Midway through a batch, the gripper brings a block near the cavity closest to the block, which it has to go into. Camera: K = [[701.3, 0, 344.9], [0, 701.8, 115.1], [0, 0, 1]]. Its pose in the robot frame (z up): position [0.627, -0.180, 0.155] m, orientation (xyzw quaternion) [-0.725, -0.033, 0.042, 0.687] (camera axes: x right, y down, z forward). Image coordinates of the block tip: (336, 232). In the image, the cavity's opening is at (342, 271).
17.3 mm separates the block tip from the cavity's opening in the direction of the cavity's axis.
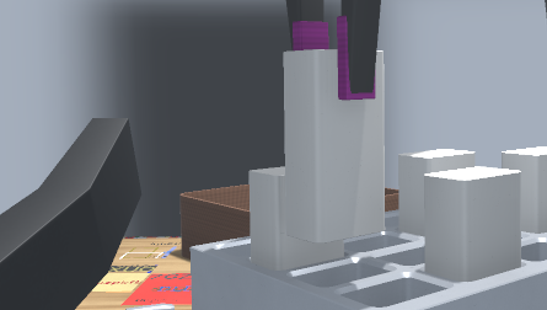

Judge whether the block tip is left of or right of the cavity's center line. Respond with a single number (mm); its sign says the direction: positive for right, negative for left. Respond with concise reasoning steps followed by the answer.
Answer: Leading end at (336, 232), cavity at (342, 271)
Gap along the axis ≈ 17.3 mm
Pushed straight in, it lands at (336, 269)
Its miss has a component of 5.4 px left
Scale that way ≈ 2.12 px/mm
Offset = 5.4 / 2.12 = 2.5 mm
Answer: -2.5

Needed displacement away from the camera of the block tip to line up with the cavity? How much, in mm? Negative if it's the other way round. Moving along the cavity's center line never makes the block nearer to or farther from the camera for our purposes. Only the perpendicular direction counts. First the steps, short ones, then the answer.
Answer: Leading end at (336, 232), cavity at (342, 271)
Gap along the axis ≈ 17.3 mm
Pushed straight in, it lands at (336, 269)
Its miss has a component of 2.3 px away from the camera
Scale that way ≈ 0.58 px/mm
Offset = 2.3 / 0.58 = 4.0 mm
Answer: -4.0

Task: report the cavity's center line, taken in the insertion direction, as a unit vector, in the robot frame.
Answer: [0.00, 0.00, -1.00]

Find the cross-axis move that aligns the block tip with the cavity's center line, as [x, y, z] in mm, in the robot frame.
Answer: [3.0, -3.7, 0.0]

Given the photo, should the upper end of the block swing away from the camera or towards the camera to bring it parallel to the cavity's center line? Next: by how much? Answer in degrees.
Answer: 0 deg

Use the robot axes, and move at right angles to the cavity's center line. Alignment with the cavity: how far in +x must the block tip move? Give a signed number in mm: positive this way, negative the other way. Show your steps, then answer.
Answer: Move right ≈ 2.6 mm, along [0.99, 0.12, 0.00]
Move away from the camera ≈ -4.0 mm, along [-0.12, 0.99, 0.00]
x: 2.6 × 0.99 + -4.0 × -0.12 = 3.1 mm
Answer: 3.1

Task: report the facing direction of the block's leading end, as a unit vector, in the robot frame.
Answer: [0.00, -0.01, -1.00]

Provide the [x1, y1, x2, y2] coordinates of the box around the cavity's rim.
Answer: [287, 257, 396, 286]

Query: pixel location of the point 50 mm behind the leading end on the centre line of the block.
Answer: (334, 127)

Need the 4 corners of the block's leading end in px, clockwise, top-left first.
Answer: (283, 234), (351, 222), (387, 230), (318, 244)

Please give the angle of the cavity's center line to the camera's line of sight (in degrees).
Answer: 74 deg

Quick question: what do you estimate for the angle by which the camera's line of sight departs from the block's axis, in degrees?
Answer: 78 deg

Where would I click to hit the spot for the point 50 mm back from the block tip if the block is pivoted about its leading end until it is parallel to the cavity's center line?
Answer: (334, 127)

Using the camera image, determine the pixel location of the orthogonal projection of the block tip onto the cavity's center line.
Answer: (341, 234)

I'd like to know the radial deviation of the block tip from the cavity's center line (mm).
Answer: 4.8 mm
